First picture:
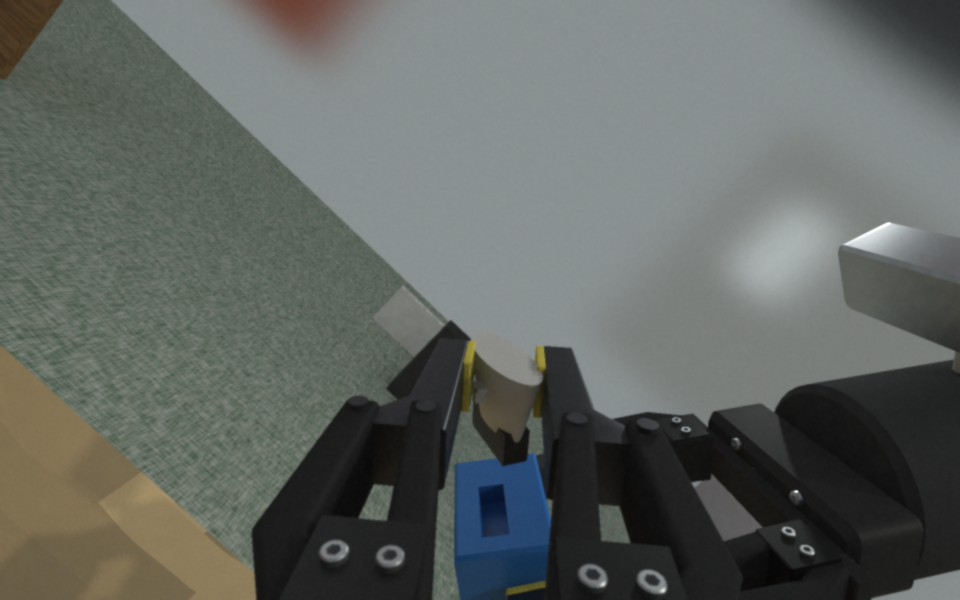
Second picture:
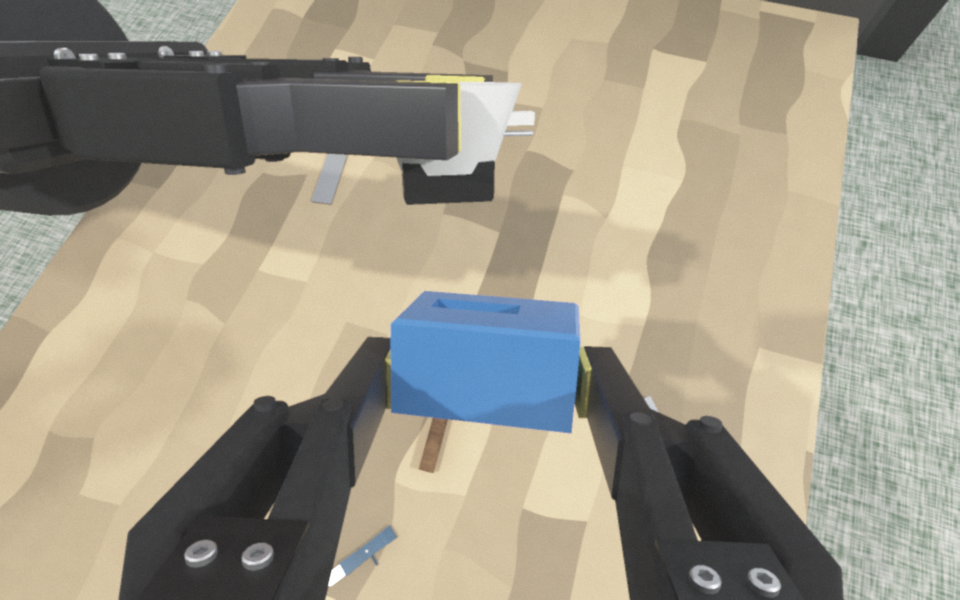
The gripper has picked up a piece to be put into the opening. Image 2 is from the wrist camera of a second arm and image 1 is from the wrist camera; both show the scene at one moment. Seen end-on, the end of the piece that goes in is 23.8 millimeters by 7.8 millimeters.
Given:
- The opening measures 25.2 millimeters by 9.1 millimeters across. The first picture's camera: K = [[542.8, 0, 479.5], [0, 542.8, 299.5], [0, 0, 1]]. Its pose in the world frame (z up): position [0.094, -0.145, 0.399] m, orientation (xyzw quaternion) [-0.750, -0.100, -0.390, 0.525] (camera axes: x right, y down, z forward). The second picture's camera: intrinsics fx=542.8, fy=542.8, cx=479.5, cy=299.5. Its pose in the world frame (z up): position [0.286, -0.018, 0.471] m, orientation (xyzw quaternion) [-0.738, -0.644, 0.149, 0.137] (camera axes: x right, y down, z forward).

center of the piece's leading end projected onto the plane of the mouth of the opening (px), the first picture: (508, 524)
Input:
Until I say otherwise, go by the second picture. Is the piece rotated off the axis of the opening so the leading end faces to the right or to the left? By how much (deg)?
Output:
2° right
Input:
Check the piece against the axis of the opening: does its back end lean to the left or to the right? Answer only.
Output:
left
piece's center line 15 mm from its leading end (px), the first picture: (501, 399)
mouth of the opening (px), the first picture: (492, 509)
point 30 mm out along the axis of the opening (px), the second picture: (480, 202)
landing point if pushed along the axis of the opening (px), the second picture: (445, 308)
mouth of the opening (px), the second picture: (476, 306)
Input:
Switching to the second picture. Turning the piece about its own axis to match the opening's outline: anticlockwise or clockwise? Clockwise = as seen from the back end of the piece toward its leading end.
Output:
clockwise
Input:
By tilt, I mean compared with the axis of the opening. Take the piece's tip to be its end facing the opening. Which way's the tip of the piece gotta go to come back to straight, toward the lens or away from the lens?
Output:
Toward
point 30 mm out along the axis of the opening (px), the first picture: (482, 432)
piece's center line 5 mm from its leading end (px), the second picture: (447, 181)
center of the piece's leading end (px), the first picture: (498, 442)
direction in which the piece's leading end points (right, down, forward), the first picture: [-0.05, 0.95, 0.31]
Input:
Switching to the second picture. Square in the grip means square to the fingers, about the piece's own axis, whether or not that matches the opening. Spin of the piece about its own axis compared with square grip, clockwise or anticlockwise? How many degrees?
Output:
26° anticlockwise
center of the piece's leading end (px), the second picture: (448, 199)
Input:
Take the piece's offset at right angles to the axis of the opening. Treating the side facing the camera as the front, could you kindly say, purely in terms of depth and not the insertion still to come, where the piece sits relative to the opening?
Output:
In front of it
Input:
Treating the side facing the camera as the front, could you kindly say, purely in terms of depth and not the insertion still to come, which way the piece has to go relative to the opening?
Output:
Toward the back
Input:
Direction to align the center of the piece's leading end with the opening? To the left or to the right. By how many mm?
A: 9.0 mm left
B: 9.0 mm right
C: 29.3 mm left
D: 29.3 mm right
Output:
B
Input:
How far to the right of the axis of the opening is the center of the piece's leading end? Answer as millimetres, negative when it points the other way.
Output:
-9.0
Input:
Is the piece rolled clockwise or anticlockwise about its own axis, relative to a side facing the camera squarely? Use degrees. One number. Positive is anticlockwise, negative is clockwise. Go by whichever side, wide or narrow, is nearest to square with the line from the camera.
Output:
7
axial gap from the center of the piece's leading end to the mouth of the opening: 30.8 mm
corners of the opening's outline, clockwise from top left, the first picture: (478, 487), (503, 483), (509, 534), (480, 537)
